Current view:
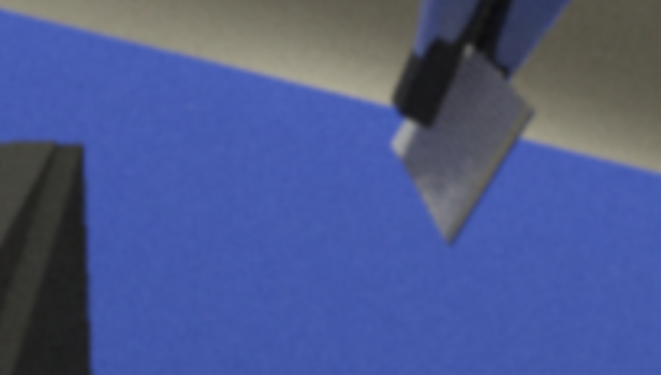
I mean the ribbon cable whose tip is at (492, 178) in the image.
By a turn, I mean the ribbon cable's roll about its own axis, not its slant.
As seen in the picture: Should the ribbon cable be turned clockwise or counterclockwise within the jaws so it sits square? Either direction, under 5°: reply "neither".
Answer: Counterclockwise

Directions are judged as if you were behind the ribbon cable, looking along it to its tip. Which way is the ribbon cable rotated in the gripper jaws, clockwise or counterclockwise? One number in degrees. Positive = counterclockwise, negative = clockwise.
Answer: 9.0

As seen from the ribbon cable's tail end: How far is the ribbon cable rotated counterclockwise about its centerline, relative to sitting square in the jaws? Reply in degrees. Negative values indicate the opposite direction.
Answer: 9.0

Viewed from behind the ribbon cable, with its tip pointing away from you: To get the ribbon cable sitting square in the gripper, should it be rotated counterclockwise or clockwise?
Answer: Clockwise
